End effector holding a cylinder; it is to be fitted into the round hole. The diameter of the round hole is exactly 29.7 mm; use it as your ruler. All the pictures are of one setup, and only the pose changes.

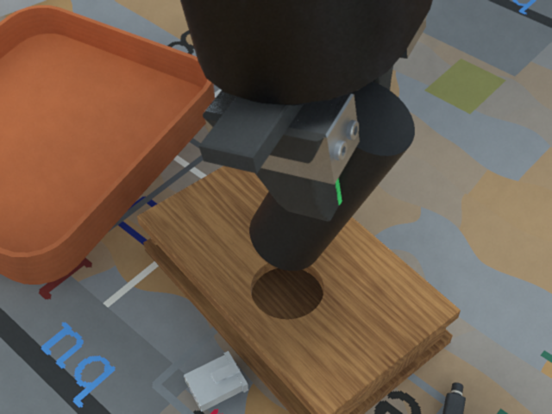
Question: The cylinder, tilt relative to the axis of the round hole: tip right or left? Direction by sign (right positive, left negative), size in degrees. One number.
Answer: -20.5
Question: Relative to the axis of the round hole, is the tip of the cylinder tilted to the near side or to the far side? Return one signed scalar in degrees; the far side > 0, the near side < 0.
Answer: 7.1
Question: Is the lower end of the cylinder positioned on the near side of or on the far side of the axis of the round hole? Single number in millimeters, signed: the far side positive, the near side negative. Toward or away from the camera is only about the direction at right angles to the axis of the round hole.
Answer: 0.3
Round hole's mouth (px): [287, 287]

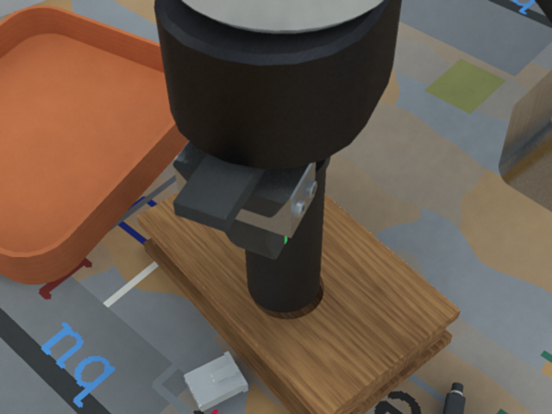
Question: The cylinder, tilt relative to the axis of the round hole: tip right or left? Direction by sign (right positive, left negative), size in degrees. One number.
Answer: 0.0
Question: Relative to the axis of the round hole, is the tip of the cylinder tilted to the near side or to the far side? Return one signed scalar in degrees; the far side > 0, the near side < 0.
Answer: 0.0
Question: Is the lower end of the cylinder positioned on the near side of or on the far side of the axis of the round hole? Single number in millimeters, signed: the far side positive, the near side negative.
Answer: -3.4
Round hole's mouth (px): [287, 287]

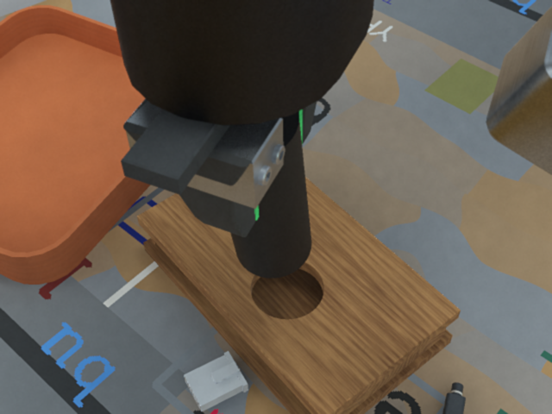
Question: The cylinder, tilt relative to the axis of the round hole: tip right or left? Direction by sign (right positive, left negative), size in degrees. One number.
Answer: 4.5
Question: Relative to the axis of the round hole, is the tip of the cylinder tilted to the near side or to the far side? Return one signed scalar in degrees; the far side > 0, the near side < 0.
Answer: 8.2
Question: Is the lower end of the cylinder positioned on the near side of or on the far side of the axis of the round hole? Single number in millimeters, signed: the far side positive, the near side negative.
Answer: -1.7
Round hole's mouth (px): [287, 287]

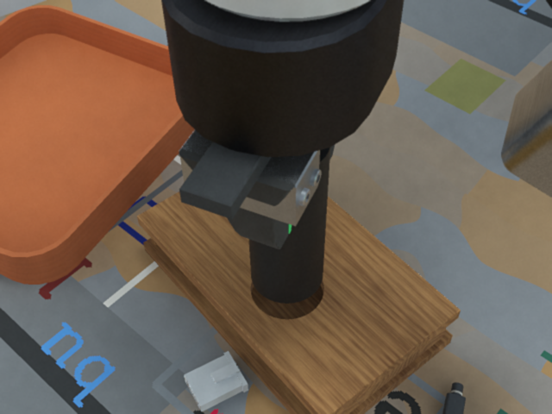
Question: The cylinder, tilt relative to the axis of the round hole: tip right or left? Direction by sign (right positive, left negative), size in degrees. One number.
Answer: 0.0
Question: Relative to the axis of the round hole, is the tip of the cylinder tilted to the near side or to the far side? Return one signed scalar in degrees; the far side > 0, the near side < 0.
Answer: 0.0
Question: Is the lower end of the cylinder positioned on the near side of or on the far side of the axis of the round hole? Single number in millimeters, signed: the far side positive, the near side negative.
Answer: 0.5
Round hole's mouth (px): [287, 287]

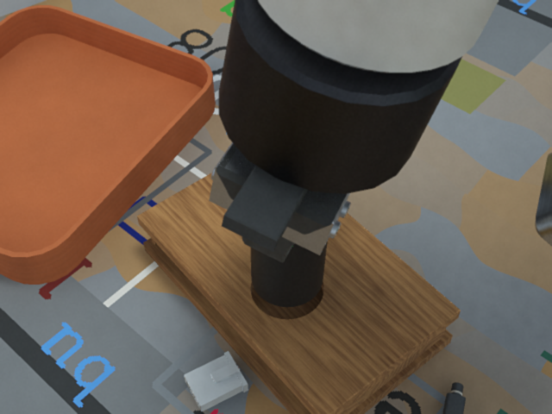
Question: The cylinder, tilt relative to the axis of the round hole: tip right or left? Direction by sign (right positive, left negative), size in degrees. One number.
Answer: -1.4
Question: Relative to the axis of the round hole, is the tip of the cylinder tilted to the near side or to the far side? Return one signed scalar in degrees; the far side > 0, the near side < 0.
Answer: 2.8
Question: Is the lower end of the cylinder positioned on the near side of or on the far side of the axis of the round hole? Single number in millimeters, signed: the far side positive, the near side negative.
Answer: 0.0
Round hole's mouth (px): [287, 287]

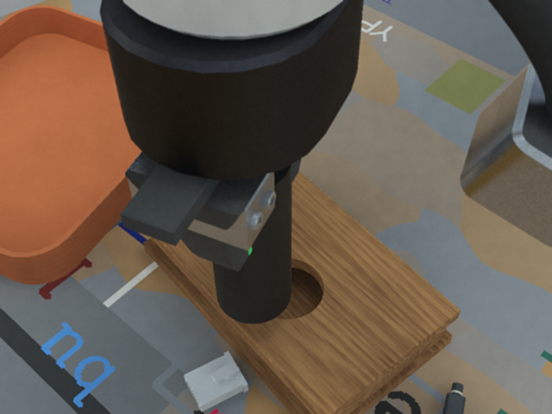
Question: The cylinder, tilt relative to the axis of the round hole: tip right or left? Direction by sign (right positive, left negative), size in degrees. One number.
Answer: 0.0
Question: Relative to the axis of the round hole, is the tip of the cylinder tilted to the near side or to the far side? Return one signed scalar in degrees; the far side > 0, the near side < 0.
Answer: 0.0
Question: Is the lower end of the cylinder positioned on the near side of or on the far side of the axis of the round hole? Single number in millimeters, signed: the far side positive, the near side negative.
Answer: -10.4
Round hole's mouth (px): [287, 287]

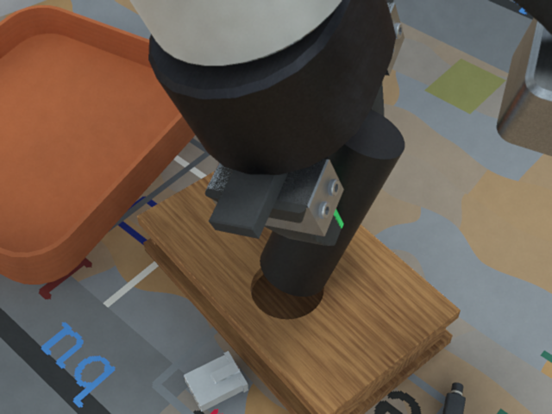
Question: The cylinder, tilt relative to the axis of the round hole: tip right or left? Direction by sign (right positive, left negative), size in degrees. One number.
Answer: -19.7
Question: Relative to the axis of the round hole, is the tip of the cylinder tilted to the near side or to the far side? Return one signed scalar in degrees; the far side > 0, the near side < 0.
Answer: -7.2
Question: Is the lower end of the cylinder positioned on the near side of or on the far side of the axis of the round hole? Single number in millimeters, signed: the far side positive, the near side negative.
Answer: 5.1
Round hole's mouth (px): [287, 287]

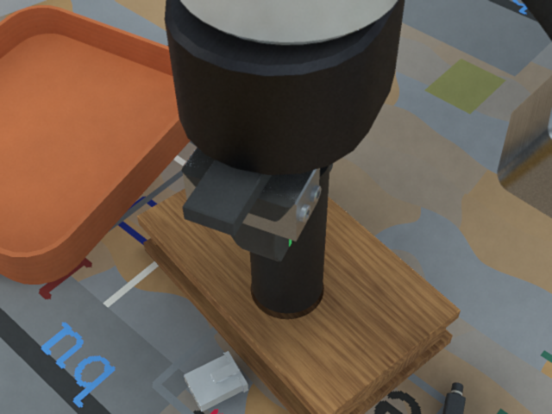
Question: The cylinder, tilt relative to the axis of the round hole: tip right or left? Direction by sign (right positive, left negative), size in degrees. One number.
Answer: 0.0
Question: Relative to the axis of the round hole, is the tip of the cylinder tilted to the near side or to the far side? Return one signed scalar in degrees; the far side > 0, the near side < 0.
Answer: 0.0
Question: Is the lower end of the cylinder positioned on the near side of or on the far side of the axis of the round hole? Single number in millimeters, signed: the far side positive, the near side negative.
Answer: 0.0
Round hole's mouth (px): [287, 287]
